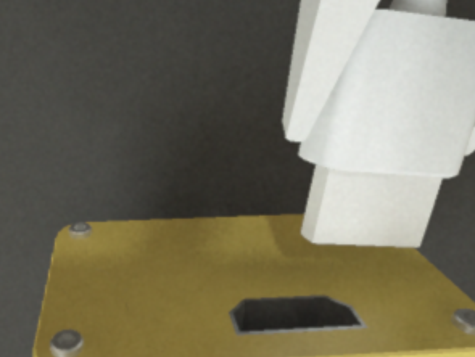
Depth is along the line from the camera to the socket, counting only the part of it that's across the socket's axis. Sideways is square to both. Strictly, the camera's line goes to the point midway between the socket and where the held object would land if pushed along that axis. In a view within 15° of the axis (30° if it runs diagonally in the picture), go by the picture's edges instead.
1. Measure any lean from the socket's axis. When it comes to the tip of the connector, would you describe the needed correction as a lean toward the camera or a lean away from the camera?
Away

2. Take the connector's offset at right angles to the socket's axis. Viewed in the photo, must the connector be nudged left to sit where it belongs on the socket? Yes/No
Yes

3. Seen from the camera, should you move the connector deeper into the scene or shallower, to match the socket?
Shallower

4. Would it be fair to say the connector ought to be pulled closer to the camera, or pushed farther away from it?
pulled
